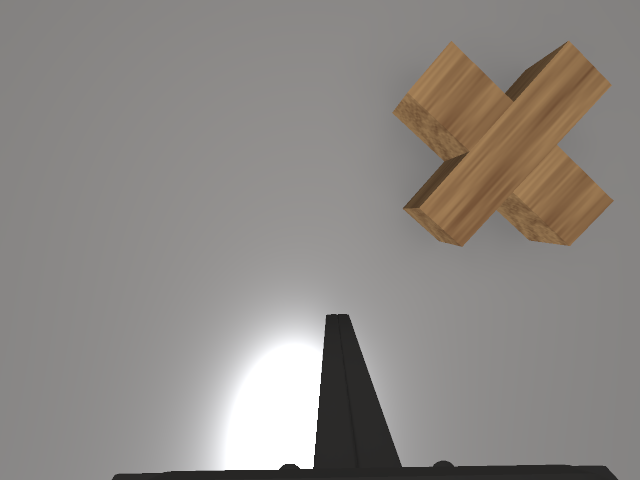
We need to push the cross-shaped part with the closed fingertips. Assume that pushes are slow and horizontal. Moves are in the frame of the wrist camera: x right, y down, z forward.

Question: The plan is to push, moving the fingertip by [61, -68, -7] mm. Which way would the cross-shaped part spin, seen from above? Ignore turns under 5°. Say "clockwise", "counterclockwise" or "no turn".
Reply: no turn
